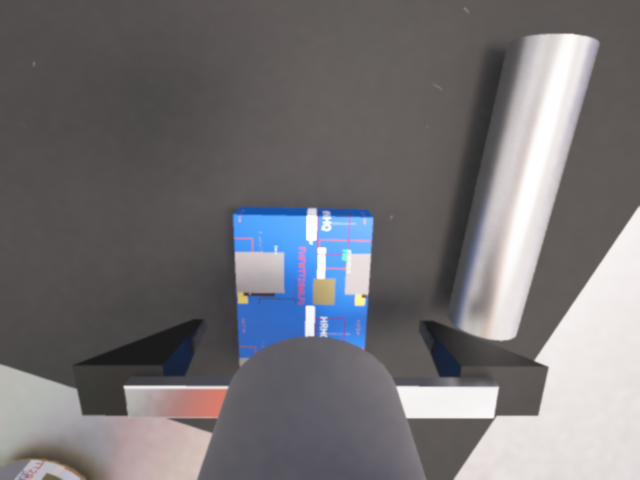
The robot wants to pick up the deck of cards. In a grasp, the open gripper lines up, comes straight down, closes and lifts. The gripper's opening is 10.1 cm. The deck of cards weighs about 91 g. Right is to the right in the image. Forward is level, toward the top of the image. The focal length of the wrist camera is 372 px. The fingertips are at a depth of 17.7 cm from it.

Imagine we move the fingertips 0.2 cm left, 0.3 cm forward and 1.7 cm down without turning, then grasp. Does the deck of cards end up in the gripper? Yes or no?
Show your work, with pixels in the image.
Open fingertips: (211, 303) and (406, 304)
Their height above the table: 1.4 cm
Way in: clear.
The fingers overlap it by 0.4 cm from their tips.
Width at the pads: 6.5 cm
Once gripped, the pads press on it head-on.
Weight: about 91 g
Center of mass: (303, 297), 0.1 cm horizontally from the middle of where it's gripped
The pads can hold that.
Answer: Yes

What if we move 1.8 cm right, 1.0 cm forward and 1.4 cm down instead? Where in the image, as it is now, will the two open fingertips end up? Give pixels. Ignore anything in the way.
(249, 292) and (448, 293)
